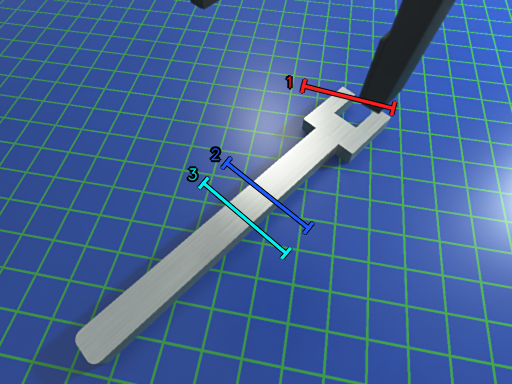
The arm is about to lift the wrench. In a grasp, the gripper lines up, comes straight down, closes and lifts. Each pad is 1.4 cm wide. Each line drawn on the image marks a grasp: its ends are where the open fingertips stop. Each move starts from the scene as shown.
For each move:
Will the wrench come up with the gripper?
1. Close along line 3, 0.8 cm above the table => Yes.
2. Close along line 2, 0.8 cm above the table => Yes.
